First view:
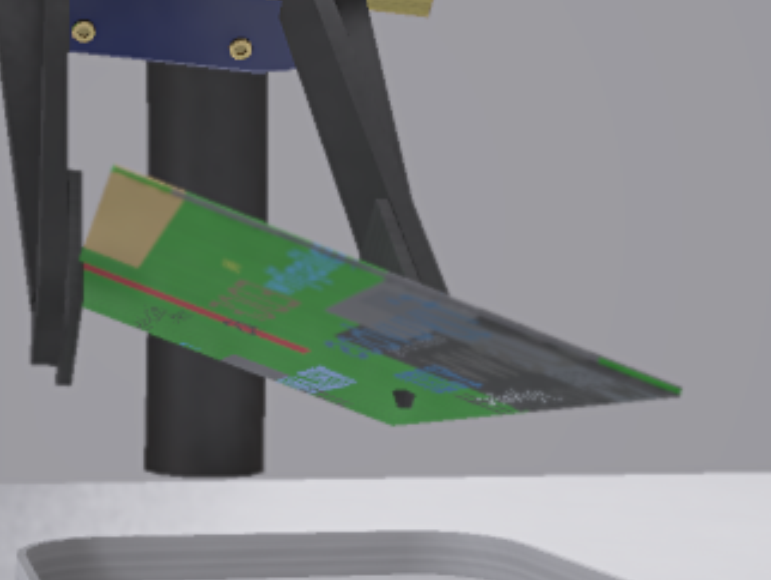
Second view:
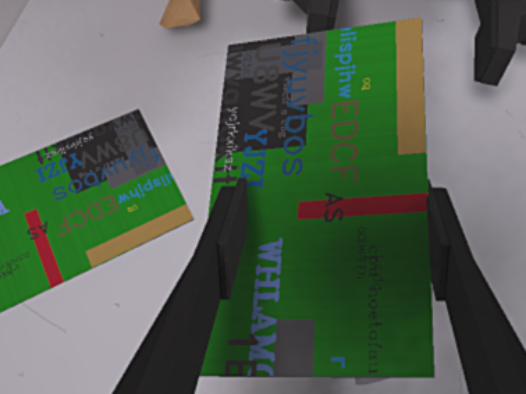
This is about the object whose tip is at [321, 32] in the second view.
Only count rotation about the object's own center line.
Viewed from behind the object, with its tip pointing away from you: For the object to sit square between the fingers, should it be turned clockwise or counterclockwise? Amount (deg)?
clockwise, 17°
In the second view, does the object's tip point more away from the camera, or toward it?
away
